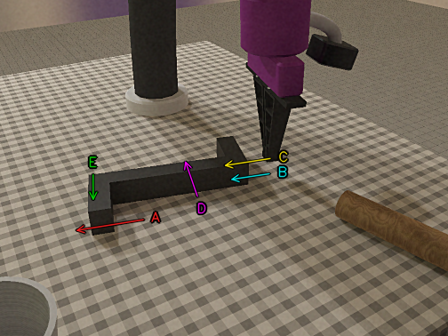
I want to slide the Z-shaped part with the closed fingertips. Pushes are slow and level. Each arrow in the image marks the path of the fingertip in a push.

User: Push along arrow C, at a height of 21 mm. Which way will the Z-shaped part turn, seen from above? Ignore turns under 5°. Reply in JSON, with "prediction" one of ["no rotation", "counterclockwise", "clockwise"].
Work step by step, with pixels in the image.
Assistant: The push goes from [270, 158] to [225, 165].
In the image, it goes mostly left.
The center of mass is at [170, 179]. Projected to the push's height, it's at [170, 173].
The push's line passes through the center of mass.
Pushing left, through the center of mass, slides it with almost no turn.
Answer: {"prediction": "no rotation"}
